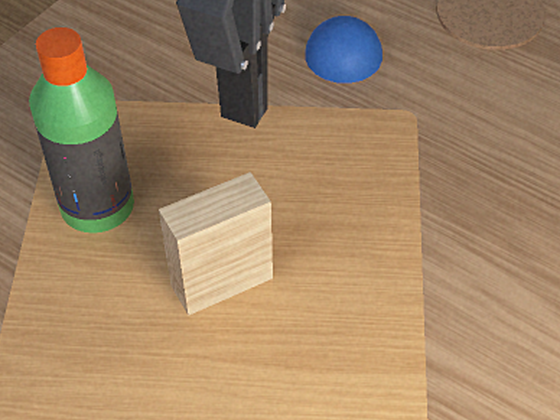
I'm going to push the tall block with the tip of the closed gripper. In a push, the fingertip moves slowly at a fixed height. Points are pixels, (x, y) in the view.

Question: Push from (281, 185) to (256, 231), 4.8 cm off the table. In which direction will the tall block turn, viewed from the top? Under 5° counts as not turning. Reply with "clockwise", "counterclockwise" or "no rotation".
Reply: clockwise
